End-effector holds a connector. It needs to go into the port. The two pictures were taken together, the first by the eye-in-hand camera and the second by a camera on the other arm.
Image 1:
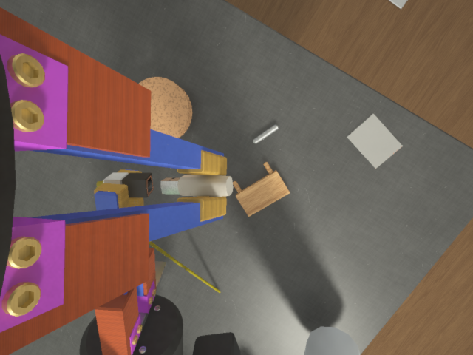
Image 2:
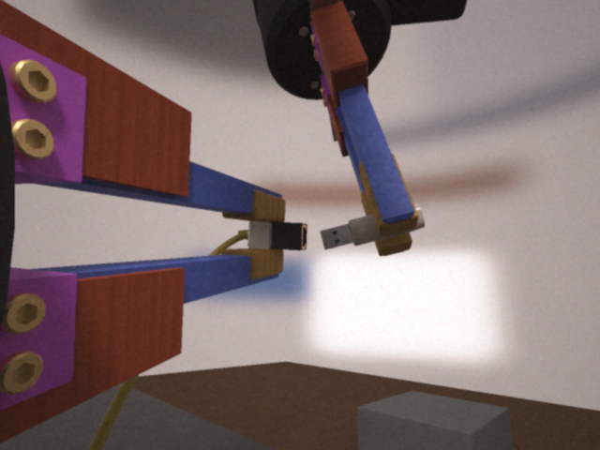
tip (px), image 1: (164, 185)
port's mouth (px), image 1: (149, 185)
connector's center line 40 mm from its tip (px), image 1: (229, 186)
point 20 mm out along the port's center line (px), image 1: (184, 185)
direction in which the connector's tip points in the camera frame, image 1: [-0.94, 0.00, 0.33]
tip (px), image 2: (322, 240)
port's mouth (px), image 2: (304, 236)
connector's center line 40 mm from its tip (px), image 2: (419, 216)
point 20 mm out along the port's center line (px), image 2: (352, 238)
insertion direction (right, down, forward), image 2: [-0.97, -0.03, 0.25]
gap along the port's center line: 8 mm
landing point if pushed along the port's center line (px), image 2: (304, 240)
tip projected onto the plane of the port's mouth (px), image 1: (150, 185)
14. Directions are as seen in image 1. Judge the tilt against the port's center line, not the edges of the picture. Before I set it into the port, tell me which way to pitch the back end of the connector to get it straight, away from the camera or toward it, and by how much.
Away from the camera by 18°
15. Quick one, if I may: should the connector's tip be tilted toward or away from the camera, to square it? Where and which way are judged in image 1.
Toward
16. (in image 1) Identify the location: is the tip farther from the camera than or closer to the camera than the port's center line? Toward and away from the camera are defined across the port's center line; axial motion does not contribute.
farther
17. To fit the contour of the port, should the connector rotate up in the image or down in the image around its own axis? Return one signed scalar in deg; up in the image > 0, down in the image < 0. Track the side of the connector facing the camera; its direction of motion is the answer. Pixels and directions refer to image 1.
-2
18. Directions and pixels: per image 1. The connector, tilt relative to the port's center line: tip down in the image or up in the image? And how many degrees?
0°
